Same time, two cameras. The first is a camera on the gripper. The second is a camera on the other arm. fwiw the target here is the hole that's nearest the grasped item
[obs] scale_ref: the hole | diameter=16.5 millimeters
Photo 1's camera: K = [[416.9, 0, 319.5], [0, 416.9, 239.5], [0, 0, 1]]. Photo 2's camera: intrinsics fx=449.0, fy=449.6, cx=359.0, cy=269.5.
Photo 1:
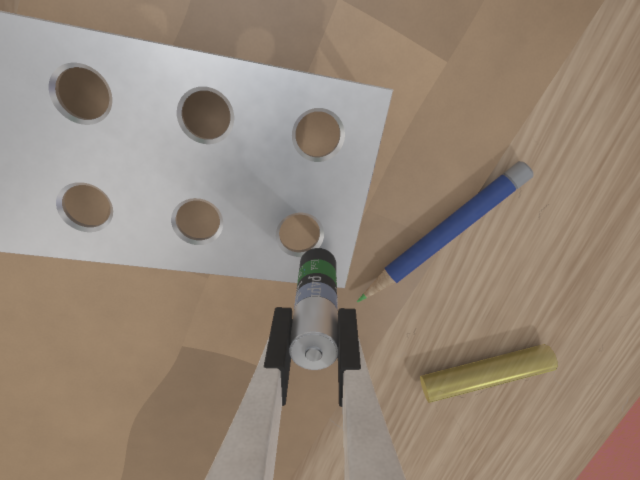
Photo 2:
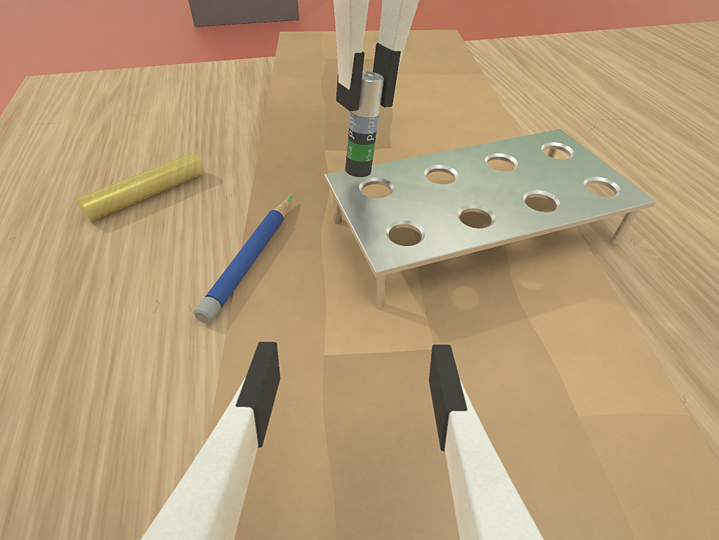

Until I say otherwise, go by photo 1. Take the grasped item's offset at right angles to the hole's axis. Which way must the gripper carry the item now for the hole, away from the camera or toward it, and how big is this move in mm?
Toward the camera, 10.2 mm.

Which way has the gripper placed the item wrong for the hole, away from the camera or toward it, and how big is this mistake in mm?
Away from the camera, 10.2 mm.

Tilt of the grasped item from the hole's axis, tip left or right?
Right

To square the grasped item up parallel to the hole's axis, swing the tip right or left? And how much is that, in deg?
8.3° left

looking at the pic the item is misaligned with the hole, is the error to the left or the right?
to the right

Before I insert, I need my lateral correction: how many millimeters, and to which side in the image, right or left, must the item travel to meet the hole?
4.6 mm, left

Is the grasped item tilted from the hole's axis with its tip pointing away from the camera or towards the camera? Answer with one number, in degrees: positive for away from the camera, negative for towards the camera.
-1.1
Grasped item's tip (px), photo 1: (318, 263)
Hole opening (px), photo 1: (300, 235)
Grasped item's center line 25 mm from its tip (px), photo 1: (316, 300)
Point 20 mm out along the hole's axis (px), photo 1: (304, 258)
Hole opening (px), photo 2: (376, 187)
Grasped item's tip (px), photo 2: (358, 171)
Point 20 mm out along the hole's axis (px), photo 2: (377, 155)
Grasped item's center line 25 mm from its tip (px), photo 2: (363, 126)
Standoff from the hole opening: 7.2 mm
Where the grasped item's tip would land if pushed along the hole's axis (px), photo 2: (357, 182)
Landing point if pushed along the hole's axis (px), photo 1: (316, 255)

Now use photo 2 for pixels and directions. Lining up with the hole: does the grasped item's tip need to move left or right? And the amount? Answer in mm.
10.3 mm right

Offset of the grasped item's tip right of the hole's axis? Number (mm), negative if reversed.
-10.3
